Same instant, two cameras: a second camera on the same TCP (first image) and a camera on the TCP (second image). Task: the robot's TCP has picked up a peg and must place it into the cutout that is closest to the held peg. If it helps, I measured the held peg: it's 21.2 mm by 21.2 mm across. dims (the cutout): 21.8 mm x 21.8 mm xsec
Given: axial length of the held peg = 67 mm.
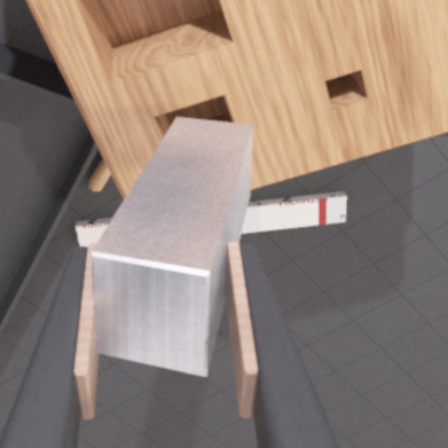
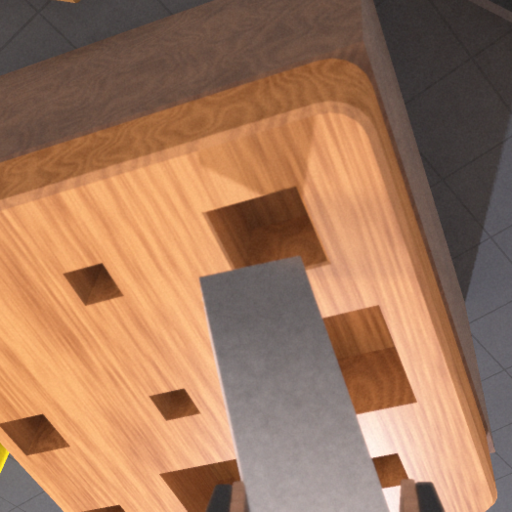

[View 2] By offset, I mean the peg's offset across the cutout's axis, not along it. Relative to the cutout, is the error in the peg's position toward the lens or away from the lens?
Away from the lens

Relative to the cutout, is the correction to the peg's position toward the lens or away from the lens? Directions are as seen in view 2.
Toward the lens

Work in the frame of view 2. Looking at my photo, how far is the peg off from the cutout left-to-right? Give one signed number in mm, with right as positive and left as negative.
-1.4 mm

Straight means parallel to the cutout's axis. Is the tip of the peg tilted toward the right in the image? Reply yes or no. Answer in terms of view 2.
no

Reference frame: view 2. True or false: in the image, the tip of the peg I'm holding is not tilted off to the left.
False

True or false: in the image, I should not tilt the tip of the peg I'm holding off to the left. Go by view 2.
True

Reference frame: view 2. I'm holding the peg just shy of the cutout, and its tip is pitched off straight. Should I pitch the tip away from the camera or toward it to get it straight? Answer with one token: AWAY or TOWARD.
AWAY

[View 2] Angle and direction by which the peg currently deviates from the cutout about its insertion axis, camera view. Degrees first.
18.1° clockwise

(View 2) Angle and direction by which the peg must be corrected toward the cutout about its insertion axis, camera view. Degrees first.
18.1° counterclockwise

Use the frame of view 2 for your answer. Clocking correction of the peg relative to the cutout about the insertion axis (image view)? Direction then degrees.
CCW 18.1 deg
